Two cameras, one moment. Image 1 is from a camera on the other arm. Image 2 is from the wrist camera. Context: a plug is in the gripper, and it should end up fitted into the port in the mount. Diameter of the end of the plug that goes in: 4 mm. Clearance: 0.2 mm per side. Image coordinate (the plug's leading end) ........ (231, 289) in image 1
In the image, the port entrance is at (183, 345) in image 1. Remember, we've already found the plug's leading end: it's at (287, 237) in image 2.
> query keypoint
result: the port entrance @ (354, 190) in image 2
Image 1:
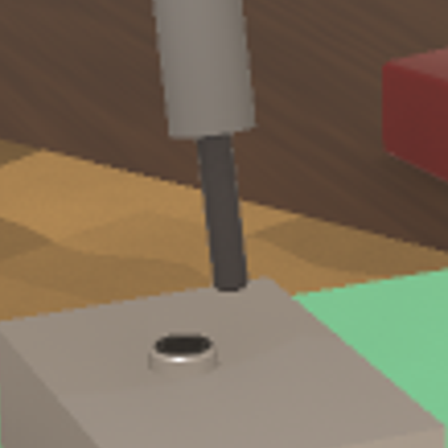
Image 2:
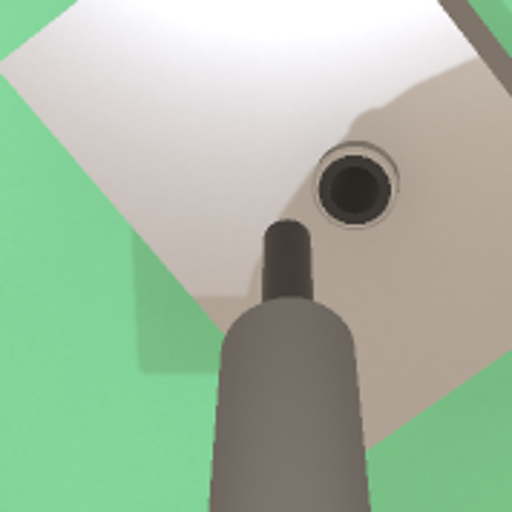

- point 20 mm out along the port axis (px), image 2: (332, 271)
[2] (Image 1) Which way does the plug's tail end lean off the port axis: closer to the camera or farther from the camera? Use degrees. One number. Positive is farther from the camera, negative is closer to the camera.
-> 11
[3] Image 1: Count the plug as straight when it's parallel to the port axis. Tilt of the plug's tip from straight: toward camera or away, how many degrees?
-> Toward, 11°
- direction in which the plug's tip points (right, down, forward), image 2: [-0.13, -0.35, 0.93]
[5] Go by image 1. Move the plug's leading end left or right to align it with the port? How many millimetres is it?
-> left, 5.7 mm
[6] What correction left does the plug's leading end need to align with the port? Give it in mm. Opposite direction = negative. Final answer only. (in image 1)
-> 5.7
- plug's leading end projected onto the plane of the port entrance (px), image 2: (296, 213)
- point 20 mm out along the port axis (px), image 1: (176, 176)
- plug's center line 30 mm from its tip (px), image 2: (289, 462)
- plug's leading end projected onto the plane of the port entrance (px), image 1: (233, 341)
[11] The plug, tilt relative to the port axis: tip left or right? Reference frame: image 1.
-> right
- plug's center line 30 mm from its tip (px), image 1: (199, 22)
